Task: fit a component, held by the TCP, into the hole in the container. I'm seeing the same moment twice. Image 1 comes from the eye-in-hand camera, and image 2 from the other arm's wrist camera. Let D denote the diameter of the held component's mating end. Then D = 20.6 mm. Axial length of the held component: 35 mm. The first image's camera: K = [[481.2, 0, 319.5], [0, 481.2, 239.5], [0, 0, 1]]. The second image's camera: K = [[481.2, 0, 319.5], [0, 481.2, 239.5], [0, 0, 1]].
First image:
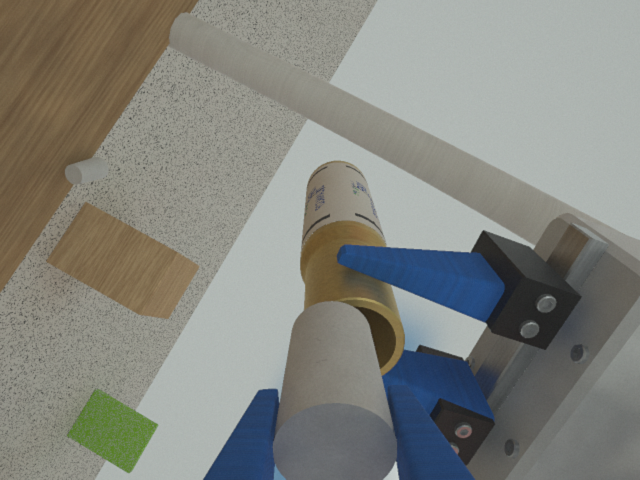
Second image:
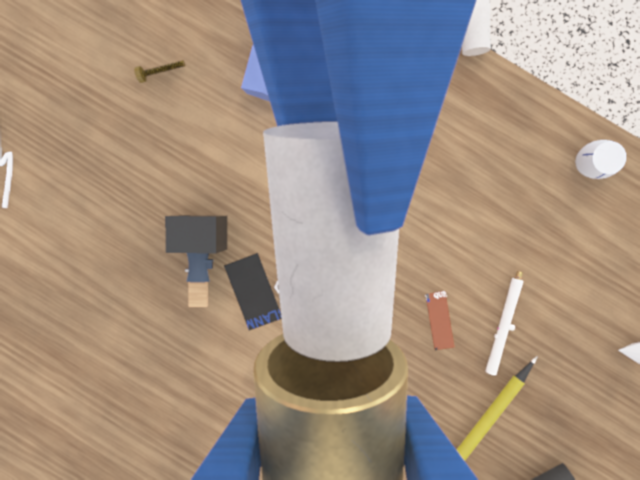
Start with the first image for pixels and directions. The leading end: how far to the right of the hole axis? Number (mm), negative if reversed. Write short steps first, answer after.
Leading end at [330, 335], hole at [353, 343]
Gap along the axis ≈ 1.9 mm
Pushed straight in, it lands at [330, 331]
Its miss has a component of 21.7 px to the left
Scale that way ≈ 4.06 px/mm
Offset = 21.7 / 4.06 = 5.3 mm
Final answer: -5.3

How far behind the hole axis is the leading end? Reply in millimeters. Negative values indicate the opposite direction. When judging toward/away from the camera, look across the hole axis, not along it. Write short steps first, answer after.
The first image: leading end at [330, 335], hole at [353, 343]
The second image: leading end at [336, 330], hole at [330, 360]
Let g be the gap along the axis, d the offset away from the first image's camera, and s the offset to the right in the first image
s ≈ -5.4 mm
In the first image it looks -2.3 mm out along the axis: 0.58 g + 0.81 d + 0.03 s = -2.3
In the second image it looks 5.2 mm out along the axis: 0.83 g - 0.24 d - 0.5 s = 5.2
Solving: g = 1.9 mm, d = -4.0 mm
Final answer: -4.0
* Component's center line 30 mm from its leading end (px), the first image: [334, 429]
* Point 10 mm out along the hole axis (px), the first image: [356, 369]
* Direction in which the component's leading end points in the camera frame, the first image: [0.00, -0.39, 0.92]
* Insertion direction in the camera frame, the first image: [0.00, -0.39, 0.92]
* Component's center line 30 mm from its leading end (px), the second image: [334, 163]
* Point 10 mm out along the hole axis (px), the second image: [329, 306]
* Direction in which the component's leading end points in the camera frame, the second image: [0.02, 0.94, 0.34]
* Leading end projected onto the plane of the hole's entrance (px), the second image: [337, 339]

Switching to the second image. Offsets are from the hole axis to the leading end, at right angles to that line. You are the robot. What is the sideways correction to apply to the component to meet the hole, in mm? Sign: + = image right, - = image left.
-1.2 mm

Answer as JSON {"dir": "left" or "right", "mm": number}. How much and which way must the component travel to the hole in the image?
{"dir": "left", "mm": 1.2}
